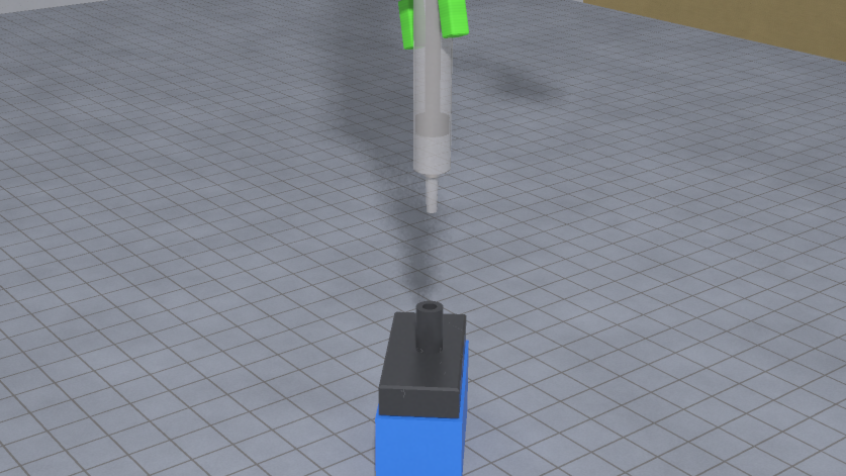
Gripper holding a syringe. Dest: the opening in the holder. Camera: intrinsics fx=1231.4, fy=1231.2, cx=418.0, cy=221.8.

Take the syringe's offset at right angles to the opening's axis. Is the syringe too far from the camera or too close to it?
Too far from the camera, by 21.0 mm.

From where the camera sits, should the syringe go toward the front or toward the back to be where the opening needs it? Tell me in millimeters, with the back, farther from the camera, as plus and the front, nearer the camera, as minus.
-21.0 mm
